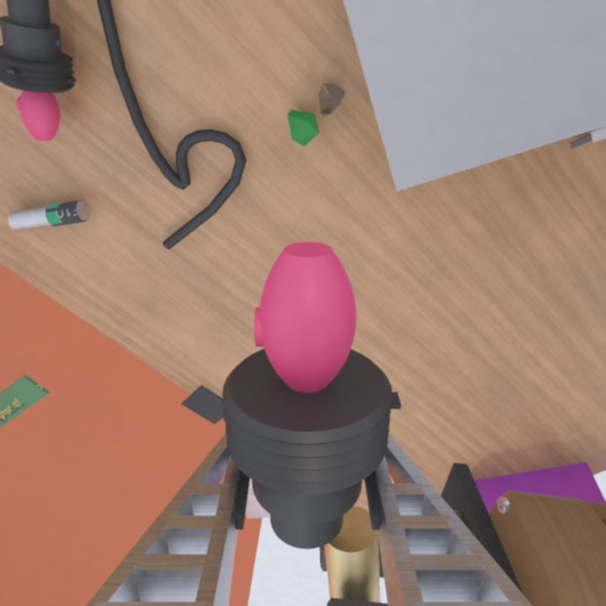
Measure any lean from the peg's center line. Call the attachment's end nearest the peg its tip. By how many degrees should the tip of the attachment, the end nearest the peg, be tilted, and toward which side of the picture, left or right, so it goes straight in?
5° to the right
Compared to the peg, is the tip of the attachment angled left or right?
Left.
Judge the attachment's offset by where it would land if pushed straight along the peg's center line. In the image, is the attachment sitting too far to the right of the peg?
No
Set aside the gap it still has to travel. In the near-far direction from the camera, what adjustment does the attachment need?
Move it farther from the camera.
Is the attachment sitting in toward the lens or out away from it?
in
